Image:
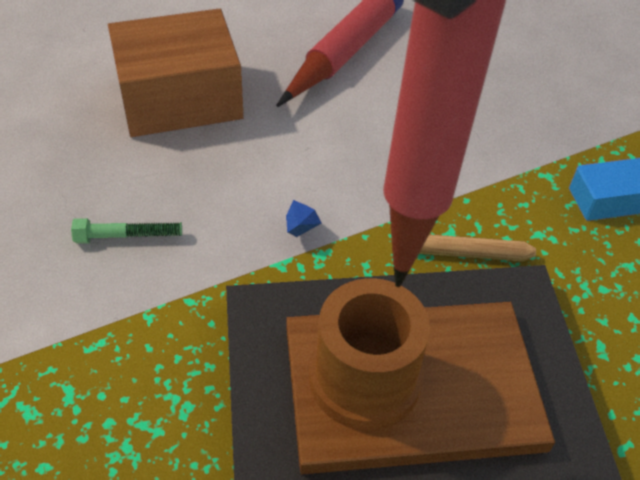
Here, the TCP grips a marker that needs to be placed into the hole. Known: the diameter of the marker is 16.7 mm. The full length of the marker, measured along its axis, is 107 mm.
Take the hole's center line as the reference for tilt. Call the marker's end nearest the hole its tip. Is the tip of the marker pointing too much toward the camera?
Yes
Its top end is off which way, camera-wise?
Away from the camera.
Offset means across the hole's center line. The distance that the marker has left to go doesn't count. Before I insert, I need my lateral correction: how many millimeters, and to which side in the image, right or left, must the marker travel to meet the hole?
5 mm, left
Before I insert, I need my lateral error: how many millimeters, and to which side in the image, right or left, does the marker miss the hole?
5 mm, right
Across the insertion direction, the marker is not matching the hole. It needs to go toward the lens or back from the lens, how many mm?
Back from the lens, 4 mm.
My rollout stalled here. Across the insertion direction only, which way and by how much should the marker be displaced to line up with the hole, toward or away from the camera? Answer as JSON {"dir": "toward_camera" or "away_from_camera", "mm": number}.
{"dir": "away_from_camera", "mm": 4}
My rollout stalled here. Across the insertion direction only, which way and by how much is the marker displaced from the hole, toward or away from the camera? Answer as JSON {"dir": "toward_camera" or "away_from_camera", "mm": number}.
{"dir": "toward_camera", "mm": 4}
